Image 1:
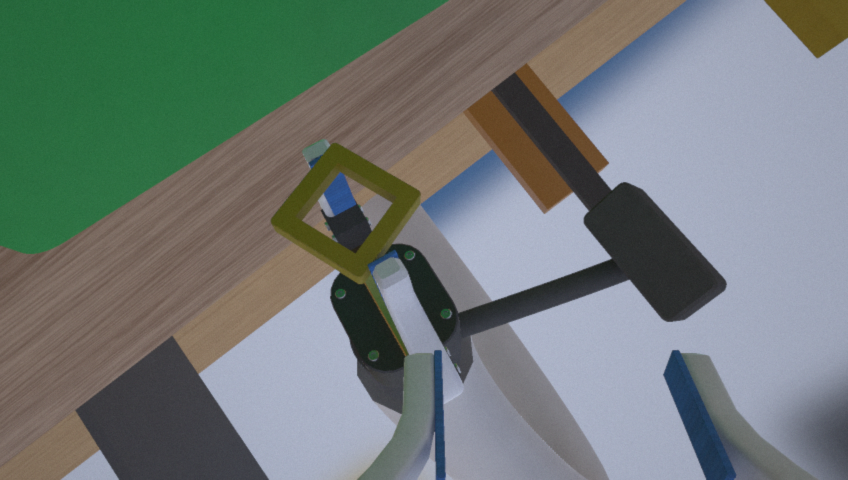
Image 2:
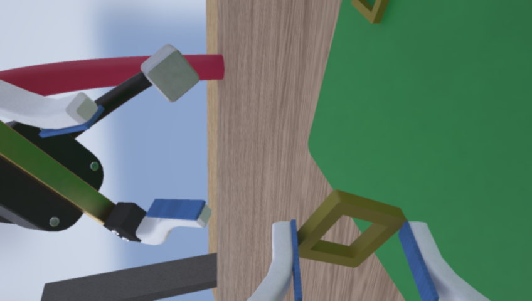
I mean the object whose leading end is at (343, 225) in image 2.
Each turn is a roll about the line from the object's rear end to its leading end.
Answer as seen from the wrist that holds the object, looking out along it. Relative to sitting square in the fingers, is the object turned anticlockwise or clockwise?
clockwise
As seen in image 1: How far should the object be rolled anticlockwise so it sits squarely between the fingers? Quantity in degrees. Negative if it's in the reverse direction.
-28
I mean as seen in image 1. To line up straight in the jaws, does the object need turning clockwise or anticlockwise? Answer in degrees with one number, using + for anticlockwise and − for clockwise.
-28
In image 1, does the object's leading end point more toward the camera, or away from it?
toward
